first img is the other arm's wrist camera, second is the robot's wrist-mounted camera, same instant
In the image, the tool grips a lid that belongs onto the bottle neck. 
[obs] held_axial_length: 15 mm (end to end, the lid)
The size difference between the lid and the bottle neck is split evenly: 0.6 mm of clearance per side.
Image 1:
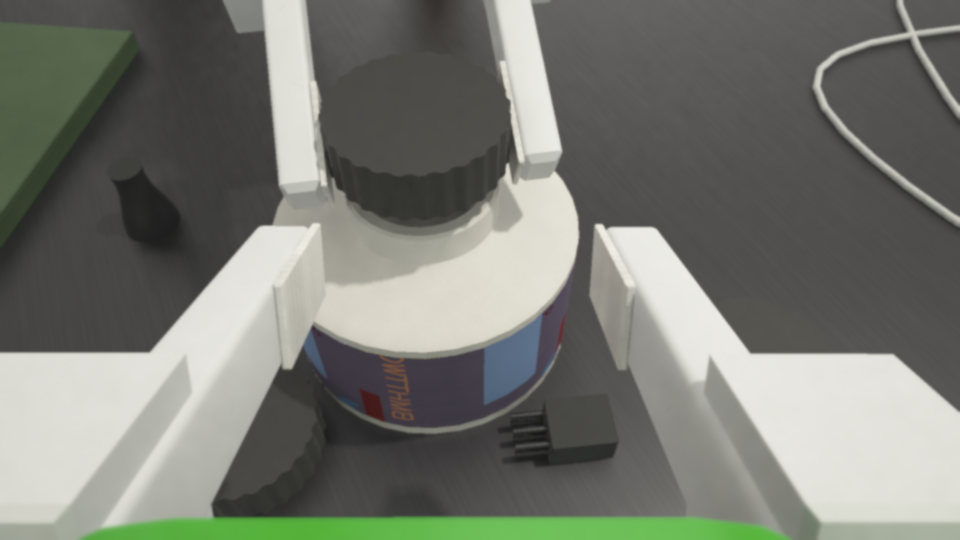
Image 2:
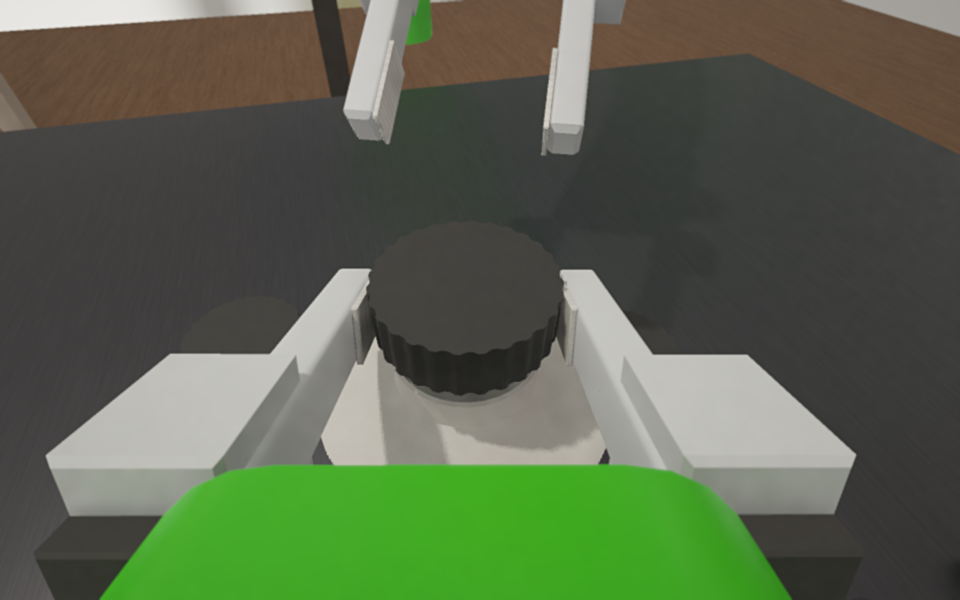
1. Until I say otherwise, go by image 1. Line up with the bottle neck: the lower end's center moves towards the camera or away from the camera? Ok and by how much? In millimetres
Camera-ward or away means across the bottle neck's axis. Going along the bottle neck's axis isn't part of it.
towards, 0.6 mm
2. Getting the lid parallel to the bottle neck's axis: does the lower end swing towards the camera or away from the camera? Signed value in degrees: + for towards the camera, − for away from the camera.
0
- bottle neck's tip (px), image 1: x=421, y=179
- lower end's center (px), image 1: x=419, y=153
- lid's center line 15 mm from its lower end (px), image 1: x=415, y=109
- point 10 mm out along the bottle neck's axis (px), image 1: x=419, y=152
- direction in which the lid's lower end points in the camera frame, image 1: [0.00, 0.62, 0.79]
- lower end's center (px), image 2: x=466, y=319
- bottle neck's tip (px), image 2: x=466, y=339
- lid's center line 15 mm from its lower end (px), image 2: x=465, y=279
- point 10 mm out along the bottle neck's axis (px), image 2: x=466, y=315
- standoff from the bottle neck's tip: 9.1 mm
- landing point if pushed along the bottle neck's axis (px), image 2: x=466, y=341
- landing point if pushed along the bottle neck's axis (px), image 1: x=421, y=177
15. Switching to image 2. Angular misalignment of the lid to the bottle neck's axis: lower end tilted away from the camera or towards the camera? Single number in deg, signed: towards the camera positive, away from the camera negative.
0
